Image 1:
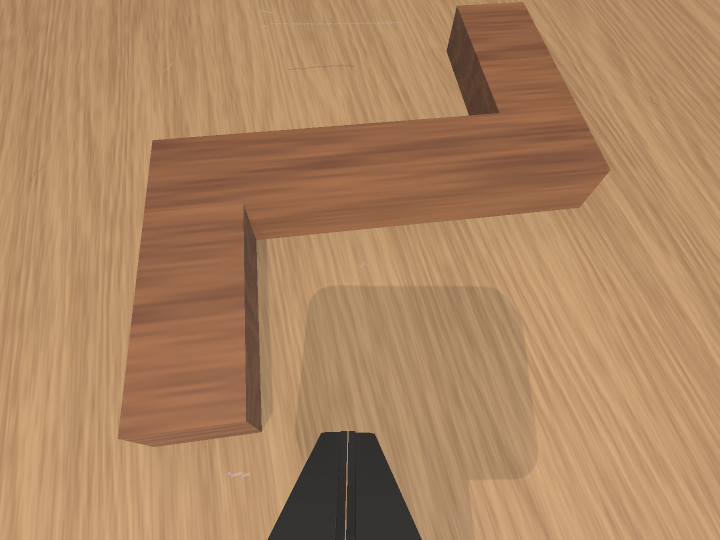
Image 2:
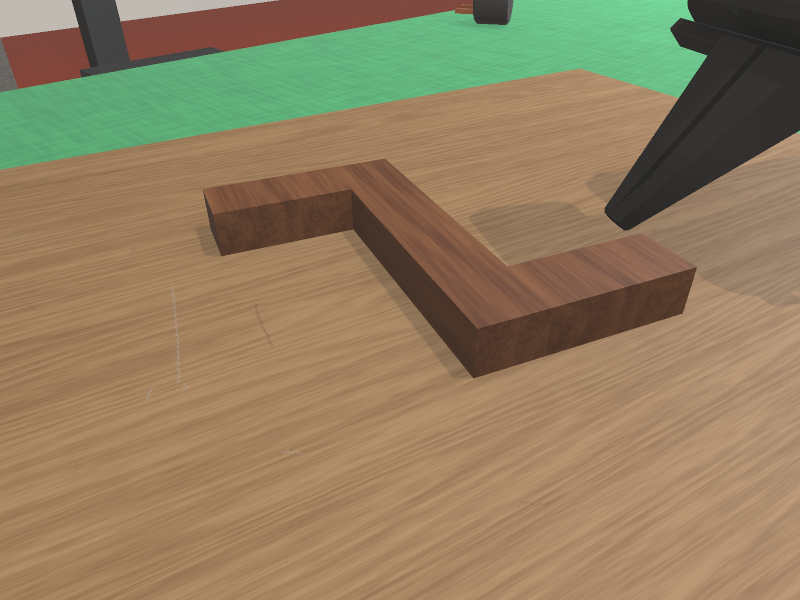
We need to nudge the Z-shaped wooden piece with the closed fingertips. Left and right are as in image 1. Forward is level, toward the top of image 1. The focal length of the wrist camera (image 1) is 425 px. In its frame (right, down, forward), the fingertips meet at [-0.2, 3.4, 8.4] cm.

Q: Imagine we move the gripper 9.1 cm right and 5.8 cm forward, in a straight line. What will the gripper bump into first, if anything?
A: Nothing

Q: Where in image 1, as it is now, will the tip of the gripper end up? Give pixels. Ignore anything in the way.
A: [691, 209]

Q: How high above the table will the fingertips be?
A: 1.1 cm

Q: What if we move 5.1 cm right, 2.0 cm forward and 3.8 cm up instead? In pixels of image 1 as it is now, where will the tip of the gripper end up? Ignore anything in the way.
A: [707, 270]
